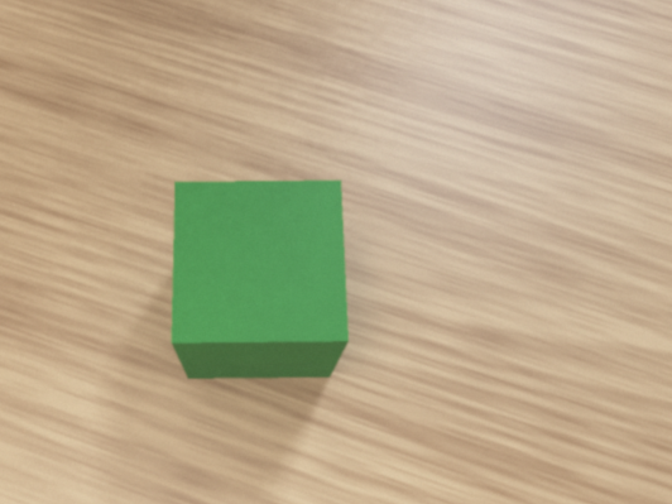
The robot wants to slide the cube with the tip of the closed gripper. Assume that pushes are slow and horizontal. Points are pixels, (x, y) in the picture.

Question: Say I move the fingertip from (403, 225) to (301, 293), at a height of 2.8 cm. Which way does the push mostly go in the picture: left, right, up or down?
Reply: left

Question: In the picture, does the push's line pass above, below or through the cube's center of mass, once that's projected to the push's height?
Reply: Below it

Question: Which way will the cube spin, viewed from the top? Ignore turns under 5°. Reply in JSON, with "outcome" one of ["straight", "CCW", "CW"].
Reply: {"outcome": "CW"}
